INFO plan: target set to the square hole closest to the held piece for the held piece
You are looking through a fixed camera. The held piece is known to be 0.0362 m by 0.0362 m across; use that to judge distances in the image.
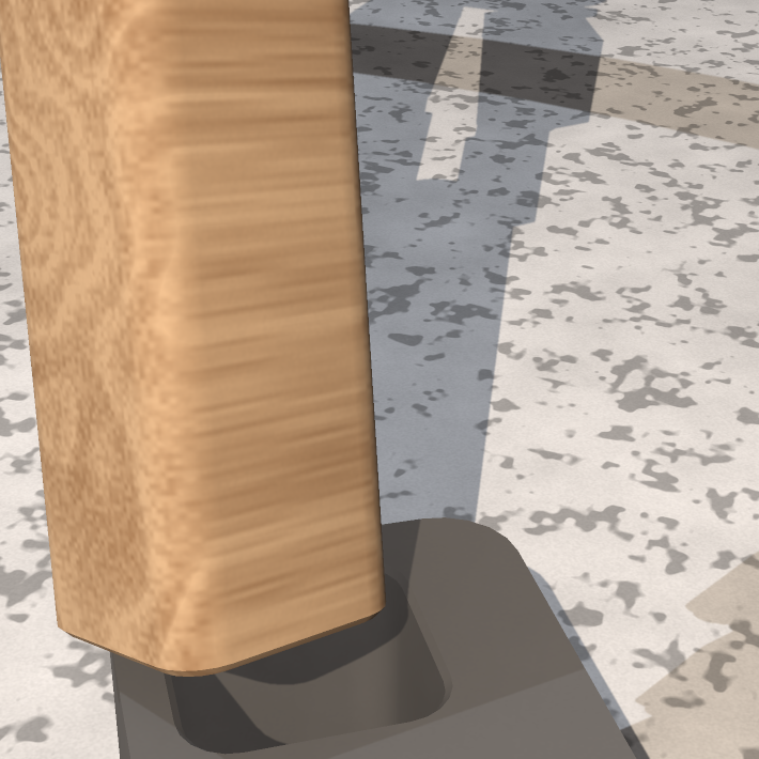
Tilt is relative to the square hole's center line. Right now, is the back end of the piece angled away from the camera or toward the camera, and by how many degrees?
Away from the camera, 19 degrees

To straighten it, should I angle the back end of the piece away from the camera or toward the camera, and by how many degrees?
Toward the camera, 19 degrees

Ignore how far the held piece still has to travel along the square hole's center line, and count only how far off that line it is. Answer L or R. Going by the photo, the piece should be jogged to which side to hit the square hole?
R

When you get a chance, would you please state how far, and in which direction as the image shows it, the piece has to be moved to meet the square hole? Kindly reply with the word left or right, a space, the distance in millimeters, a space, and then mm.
right 10.5 mm

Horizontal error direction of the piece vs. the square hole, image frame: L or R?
L

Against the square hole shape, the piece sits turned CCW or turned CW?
CCW

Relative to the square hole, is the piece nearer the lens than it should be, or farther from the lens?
Nearer

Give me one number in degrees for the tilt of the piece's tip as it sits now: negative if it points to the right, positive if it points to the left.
-2°

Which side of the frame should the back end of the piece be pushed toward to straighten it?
Right

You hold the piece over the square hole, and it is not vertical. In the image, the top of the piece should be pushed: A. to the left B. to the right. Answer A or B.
B
